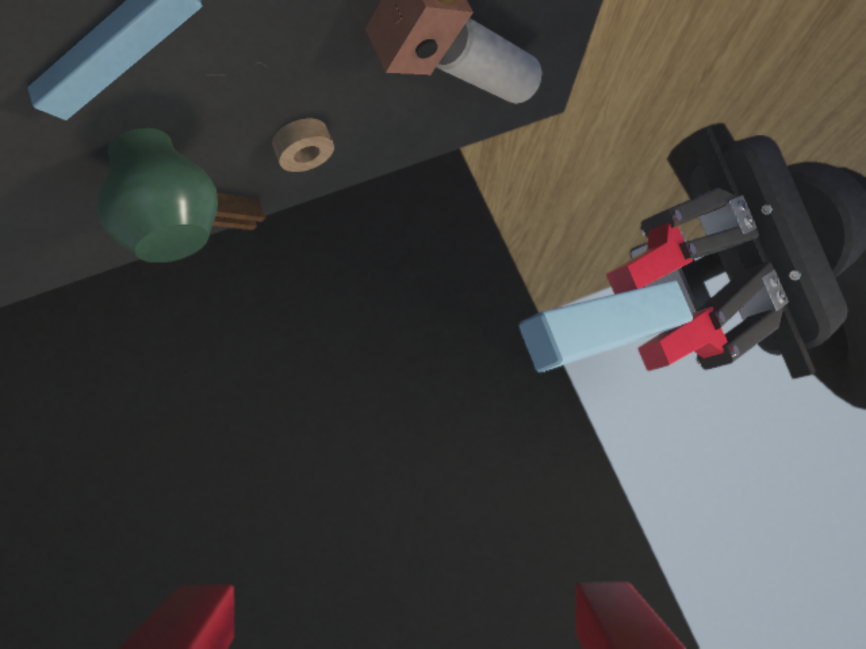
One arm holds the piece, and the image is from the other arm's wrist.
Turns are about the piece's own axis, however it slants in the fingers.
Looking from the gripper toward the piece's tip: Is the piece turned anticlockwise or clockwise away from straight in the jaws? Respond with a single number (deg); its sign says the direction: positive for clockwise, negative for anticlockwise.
5
